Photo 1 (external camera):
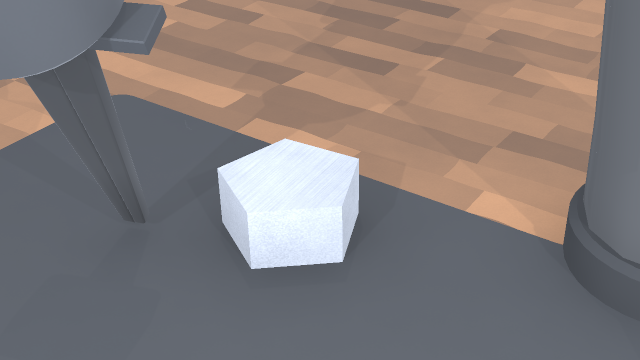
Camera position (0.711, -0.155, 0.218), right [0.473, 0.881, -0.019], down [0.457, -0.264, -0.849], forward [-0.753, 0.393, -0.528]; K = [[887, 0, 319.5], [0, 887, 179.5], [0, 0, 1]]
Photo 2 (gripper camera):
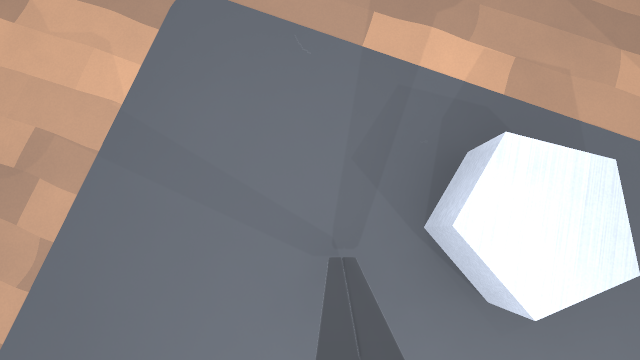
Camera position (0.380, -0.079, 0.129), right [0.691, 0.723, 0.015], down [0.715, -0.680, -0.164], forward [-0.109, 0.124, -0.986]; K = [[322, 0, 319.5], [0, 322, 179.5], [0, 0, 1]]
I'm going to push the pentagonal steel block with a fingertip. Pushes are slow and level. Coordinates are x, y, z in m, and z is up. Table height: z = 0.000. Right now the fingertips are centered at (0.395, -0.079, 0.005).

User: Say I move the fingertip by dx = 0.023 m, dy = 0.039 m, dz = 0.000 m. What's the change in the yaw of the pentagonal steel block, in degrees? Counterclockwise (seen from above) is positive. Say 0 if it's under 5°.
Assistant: 0

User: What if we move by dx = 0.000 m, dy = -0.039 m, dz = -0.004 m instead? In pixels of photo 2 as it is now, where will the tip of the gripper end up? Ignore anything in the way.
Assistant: (266, 335)
